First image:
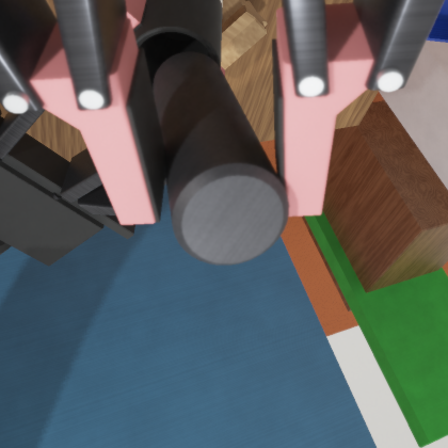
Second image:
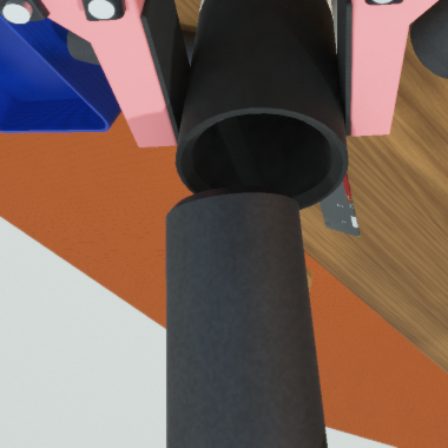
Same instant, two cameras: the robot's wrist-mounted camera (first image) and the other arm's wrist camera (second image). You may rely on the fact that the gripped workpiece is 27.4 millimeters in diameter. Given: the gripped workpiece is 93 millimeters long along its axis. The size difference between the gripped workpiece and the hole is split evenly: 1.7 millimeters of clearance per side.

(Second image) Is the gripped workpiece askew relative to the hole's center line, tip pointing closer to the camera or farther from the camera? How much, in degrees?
Closer, 18 deg
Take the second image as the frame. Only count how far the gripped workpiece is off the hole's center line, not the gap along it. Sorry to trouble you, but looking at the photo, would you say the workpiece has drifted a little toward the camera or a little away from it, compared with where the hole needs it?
away
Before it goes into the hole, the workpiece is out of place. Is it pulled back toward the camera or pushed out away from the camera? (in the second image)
Pushed out
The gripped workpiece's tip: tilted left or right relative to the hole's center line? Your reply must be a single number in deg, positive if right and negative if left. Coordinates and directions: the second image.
-7
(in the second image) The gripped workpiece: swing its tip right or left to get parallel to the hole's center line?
Right
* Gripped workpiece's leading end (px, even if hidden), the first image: (188, 84)
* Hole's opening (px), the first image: (173, 68)
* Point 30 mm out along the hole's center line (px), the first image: (166, 117)
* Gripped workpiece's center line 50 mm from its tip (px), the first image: (206, 139)
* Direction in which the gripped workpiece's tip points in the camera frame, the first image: [-0.19, -0.37, 0.91]
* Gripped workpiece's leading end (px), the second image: (232, 203)
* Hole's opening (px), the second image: (262, 167)
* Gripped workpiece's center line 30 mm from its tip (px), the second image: (242, 368)
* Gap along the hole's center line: 0.0067 m
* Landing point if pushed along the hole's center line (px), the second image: (234, 176)
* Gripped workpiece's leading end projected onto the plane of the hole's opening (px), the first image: (189, 74)
